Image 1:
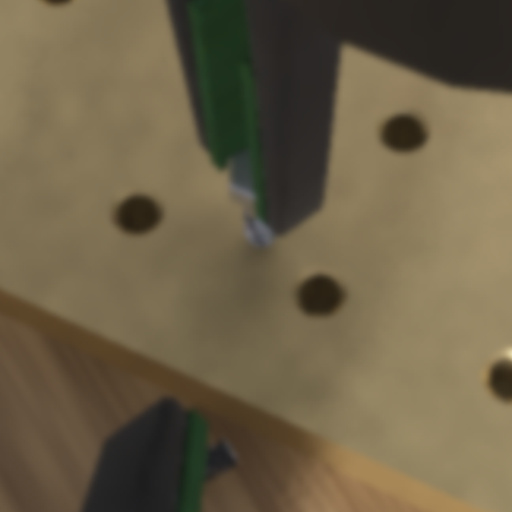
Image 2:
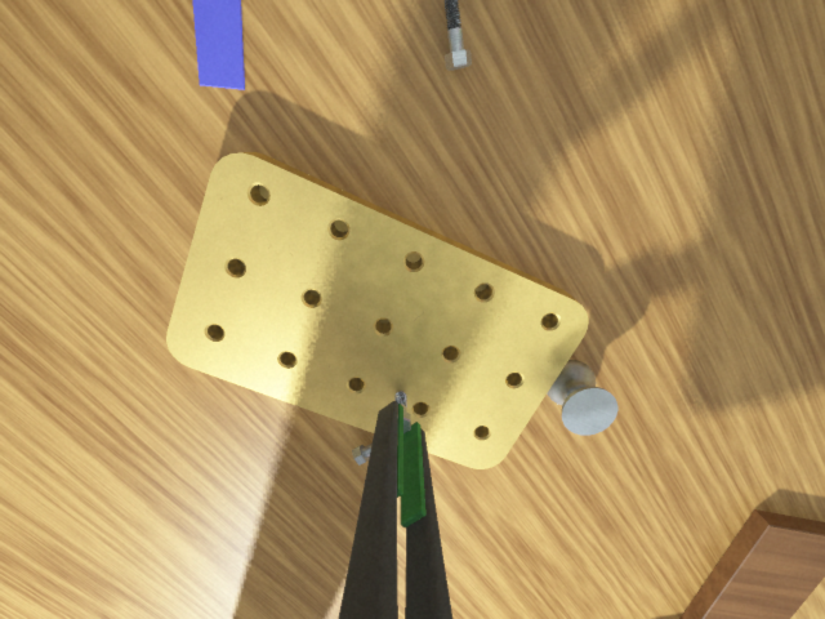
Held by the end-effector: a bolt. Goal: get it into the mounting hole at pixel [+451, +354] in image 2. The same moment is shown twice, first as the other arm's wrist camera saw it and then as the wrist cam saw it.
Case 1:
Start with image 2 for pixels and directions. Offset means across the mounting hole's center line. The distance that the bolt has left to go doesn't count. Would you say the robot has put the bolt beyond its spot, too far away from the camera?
Yes
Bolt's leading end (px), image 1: (262, 231)
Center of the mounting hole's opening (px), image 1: (403, 129)
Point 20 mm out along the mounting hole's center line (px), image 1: (407, 66)
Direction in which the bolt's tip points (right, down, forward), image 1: [0.00, 0.46, 0.89]
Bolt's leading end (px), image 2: (400, 395)
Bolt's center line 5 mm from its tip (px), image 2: (400, 402)
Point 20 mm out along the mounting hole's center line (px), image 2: (456, 379)
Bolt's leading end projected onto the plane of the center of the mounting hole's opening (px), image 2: (400, 393)
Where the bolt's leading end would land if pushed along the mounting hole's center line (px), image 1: (262, 237)
